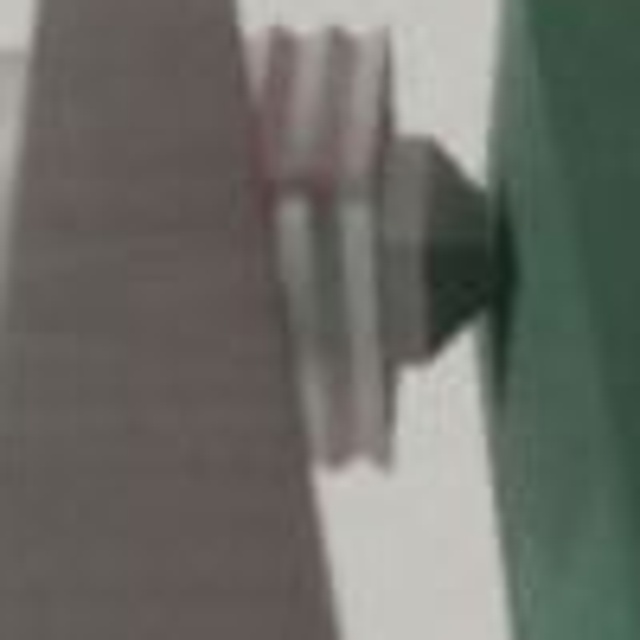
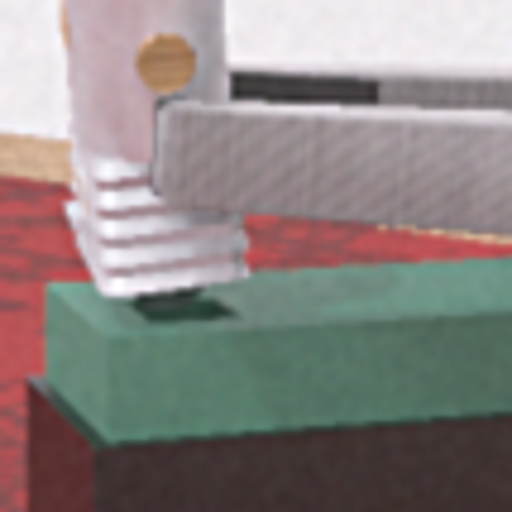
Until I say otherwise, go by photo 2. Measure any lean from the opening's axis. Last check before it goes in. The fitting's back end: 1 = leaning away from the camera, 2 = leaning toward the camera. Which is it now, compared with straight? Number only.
2

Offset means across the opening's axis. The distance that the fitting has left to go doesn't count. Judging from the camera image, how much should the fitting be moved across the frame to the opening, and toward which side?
2.5 mm toward the right

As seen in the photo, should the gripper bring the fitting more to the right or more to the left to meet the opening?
It should bring it more to the right.

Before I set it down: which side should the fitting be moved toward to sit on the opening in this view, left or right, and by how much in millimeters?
Right, 2.5 millimeters

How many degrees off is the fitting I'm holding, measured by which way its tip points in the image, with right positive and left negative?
4°

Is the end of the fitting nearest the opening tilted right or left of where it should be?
right

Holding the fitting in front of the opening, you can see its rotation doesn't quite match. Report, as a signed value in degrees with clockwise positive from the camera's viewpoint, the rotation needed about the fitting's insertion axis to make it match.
-7 degrees

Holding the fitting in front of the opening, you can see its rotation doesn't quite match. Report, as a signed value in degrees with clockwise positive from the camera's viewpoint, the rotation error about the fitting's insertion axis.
+7 degrees
